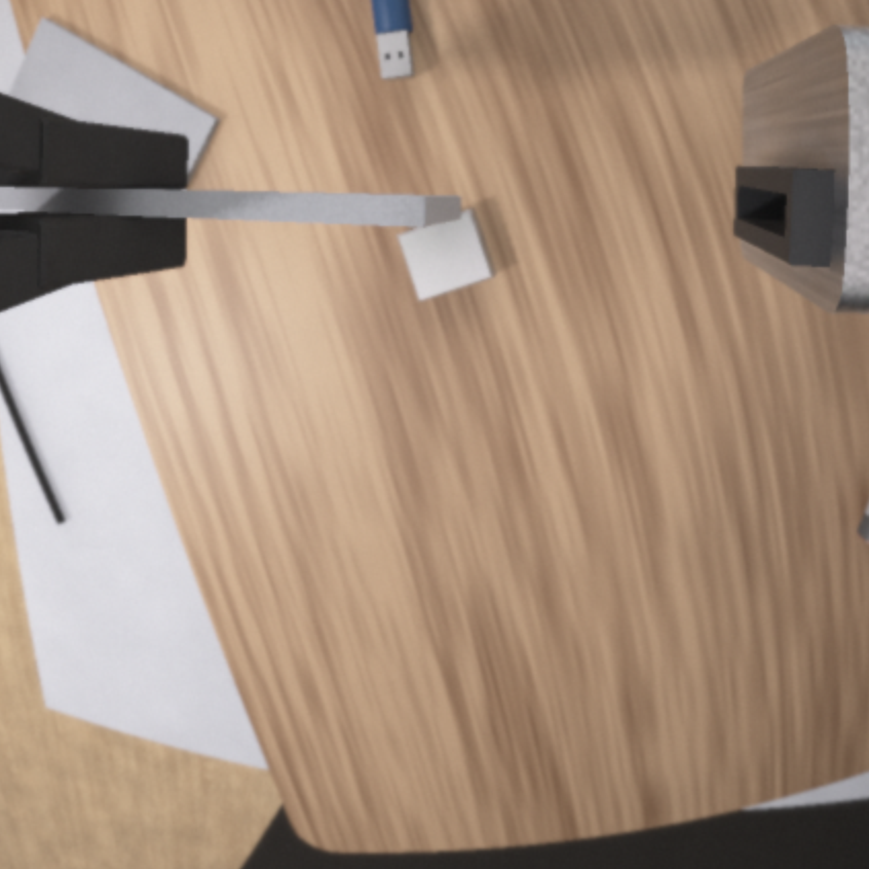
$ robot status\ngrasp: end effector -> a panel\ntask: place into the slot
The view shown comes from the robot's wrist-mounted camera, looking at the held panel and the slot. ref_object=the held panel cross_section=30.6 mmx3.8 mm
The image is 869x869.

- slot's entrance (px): (758, 208)
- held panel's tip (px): (445, 209)
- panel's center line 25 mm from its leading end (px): (280, 204)
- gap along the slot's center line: 46.9 mm
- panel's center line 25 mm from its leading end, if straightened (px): (280, 204)
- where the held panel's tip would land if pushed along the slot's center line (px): (775, 218)

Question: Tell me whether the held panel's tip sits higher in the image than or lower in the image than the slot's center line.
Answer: lower

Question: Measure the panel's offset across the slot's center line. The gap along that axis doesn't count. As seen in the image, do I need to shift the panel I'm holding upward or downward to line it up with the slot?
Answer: upward

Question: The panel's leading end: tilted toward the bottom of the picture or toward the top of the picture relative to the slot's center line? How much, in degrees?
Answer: 0°

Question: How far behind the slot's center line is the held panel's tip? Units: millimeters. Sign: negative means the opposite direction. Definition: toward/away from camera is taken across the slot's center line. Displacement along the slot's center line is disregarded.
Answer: -10.3

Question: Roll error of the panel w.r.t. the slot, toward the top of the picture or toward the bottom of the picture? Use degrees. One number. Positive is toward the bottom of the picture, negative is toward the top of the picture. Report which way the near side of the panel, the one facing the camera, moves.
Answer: -3
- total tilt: 0°
